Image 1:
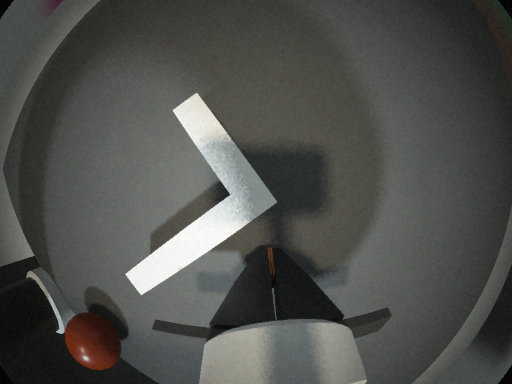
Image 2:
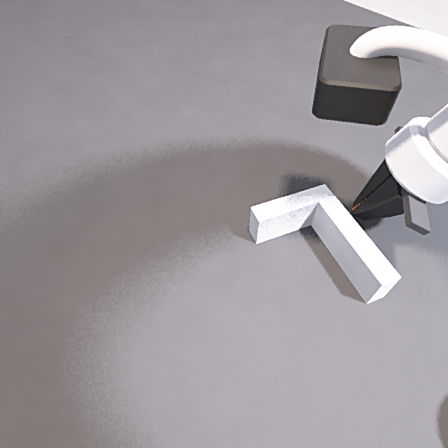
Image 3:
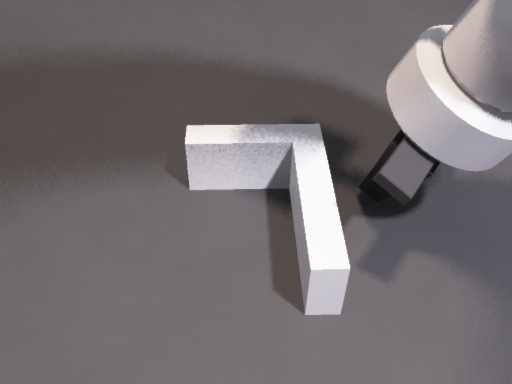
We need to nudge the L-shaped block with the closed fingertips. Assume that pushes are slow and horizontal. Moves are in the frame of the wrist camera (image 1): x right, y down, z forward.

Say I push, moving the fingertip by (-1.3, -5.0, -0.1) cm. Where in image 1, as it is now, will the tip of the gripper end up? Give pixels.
(247, 175)

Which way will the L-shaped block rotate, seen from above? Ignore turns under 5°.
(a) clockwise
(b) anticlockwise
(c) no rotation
b

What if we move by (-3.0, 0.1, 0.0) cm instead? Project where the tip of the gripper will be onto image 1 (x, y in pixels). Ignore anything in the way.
(221, 255)

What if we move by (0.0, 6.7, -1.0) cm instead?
(267, 342)
